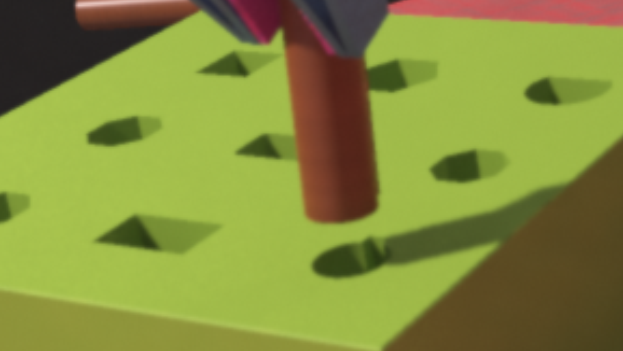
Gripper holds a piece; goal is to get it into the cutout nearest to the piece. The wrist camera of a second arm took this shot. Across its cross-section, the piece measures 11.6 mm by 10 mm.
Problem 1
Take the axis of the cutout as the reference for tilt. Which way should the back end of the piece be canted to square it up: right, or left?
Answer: It should be canted left.
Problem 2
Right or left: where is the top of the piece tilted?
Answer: right
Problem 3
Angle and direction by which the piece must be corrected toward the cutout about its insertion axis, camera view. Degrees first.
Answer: 5° counterclockwise
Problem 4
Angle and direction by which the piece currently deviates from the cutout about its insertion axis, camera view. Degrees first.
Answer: 5° clockwise
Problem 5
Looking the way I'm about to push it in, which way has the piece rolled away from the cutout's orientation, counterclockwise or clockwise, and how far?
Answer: Clockwise, 5°.
